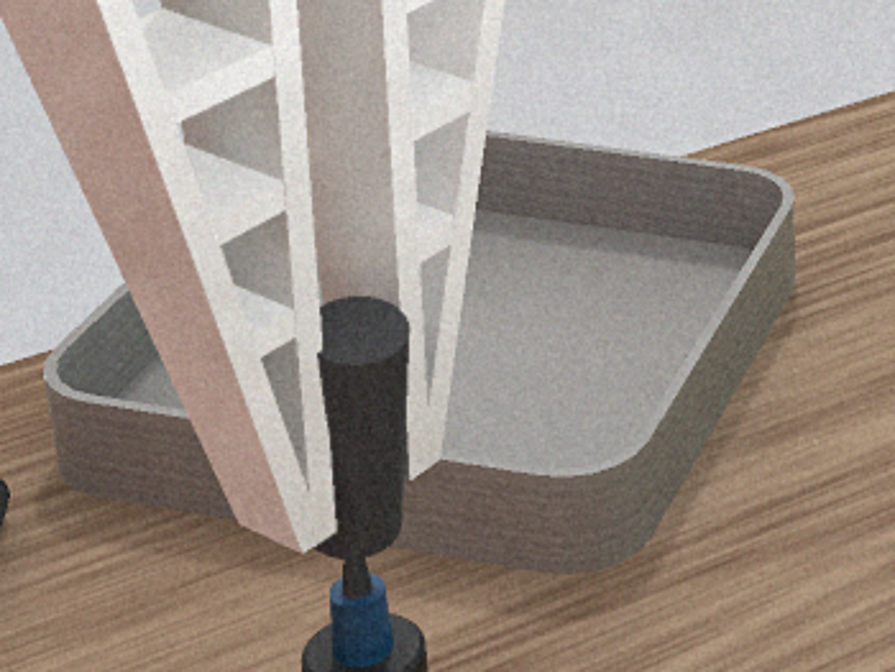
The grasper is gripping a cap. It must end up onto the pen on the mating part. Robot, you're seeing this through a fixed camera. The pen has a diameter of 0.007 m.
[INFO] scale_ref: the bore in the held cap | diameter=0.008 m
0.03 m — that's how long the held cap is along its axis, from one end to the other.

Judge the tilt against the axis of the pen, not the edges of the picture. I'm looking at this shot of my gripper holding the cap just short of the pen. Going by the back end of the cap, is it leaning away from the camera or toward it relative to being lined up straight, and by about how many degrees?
Toward the camera, 11°
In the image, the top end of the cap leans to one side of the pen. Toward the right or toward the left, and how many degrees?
Toward the right, 5°
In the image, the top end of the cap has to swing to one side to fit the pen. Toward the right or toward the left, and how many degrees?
Toward the left, 5°
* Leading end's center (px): (352, 525)
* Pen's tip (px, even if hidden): (353, 550)
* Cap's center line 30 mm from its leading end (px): (357, 330)
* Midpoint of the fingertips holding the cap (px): (341, 491)
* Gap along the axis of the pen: 3 mm
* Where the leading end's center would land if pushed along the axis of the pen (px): (355, 549)
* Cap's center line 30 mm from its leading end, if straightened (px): (330, 302)
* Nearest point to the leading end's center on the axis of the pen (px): (351, 526)
